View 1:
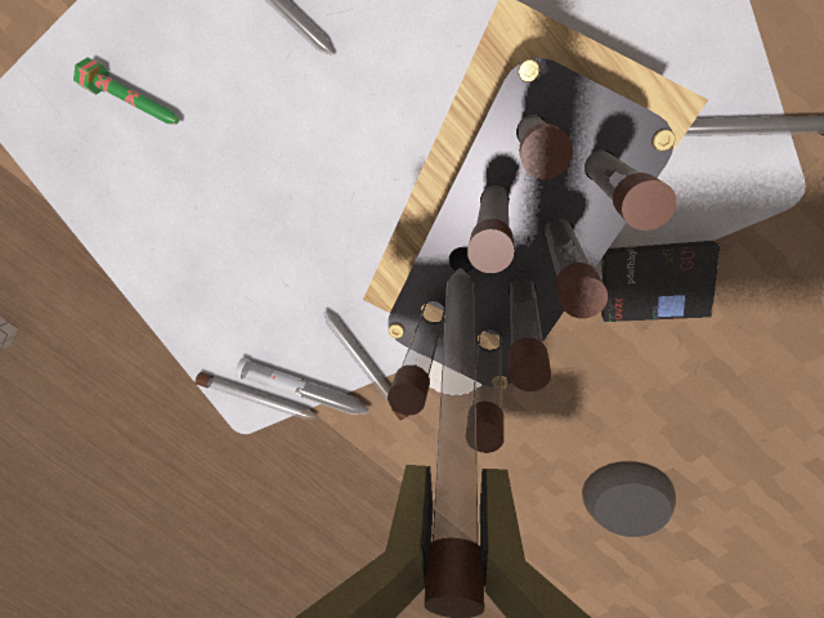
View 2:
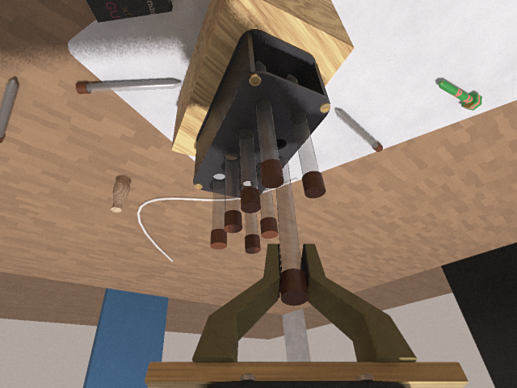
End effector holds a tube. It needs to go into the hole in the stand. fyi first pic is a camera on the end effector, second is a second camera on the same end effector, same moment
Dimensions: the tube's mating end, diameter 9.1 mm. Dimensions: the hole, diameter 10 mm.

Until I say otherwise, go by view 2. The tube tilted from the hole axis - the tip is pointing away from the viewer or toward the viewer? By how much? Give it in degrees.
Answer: Away, 16 degrees
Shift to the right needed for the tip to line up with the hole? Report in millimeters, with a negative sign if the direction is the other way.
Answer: 0
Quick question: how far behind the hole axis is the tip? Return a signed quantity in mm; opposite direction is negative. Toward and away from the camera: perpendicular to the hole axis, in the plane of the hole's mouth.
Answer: 0
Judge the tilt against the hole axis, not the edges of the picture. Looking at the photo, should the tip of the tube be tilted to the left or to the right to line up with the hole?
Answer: To the left.
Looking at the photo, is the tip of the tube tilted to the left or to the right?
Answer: To the right.
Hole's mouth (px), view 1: (462, 260)
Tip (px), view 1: (460, 270)
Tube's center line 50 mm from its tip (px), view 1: (458, 383)
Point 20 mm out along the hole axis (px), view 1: (457, 280)
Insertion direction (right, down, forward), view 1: [0.17, -0.40, 0.90]
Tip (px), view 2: (280, 157)
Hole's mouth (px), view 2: (279, 144)
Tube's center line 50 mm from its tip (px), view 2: (285, 208)
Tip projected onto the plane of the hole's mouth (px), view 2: (278, 144)
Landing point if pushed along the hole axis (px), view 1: (463, 259)
